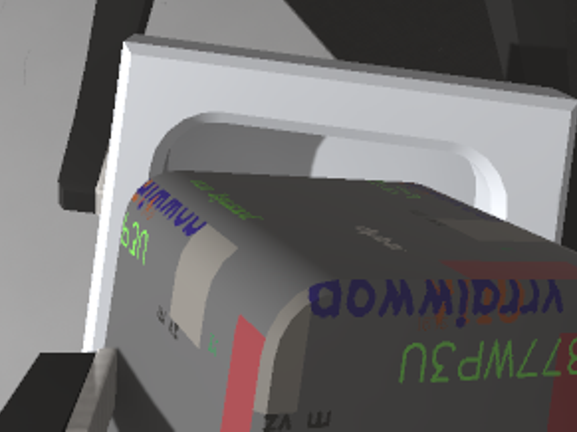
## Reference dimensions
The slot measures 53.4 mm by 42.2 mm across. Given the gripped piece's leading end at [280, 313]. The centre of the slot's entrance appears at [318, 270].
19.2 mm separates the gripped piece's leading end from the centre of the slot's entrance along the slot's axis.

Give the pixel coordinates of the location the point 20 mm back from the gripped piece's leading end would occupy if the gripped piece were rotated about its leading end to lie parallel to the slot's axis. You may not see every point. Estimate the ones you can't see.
[284, 377]

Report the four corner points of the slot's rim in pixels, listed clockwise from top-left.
[169, 117], [501, 160], [466, 422], [134, 381]

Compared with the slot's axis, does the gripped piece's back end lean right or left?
Right

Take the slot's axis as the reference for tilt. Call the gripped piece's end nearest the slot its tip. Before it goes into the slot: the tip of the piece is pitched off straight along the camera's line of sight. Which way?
Toward the lens

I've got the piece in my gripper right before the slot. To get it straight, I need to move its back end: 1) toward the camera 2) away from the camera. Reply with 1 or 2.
1

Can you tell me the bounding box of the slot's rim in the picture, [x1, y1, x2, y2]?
[134, 117, 501, 422]

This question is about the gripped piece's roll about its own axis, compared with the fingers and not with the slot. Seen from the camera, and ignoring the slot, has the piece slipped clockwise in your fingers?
Yes

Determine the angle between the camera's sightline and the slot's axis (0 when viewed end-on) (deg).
19

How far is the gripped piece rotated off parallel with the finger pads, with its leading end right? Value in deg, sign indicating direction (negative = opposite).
-24

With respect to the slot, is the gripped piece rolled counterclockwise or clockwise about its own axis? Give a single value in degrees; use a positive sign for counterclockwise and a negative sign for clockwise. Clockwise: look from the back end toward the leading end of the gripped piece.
-1

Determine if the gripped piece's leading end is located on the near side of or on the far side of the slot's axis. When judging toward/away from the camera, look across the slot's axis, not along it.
Near side

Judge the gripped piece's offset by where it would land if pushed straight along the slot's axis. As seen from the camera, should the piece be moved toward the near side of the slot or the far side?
far

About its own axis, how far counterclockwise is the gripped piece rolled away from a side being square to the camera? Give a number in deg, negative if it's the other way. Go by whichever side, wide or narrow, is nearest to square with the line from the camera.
35

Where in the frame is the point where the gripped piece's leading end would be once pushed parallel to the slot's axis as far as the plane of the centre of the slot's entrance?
[277, 268]
